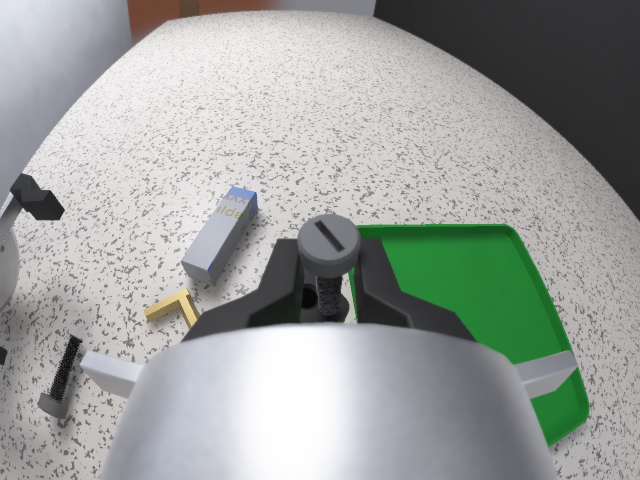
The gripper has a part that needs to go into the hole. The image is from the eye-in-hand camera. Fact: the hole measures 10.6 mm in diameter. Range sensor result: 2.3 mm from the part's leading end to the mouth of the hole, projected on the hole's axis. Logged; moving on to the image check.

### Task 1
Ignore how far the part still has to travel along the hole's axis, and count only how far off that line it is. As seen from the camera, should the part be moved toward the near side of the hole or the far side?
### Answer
far
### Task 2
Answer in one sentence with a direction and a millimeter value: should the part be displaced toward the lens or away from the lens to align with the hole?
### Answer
It should be displaced 4 mm away from the lens.
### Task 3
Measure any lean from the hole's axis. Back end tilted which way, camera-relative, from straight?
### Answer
Toward the camera.
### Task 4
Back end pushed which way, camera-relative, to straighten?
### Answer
Away from the camera.
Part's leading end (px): (328, 305)
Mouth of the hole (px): (306, 296)
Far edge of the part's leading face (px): (330, 296)
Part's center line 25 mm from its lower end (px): (328, 279)
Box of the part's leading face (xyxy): [318, 296, 339, 315]
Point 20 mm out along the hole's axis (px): (309, 273)
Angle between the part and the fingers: 69°
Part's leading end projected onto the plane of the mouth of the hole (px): (328, 308)
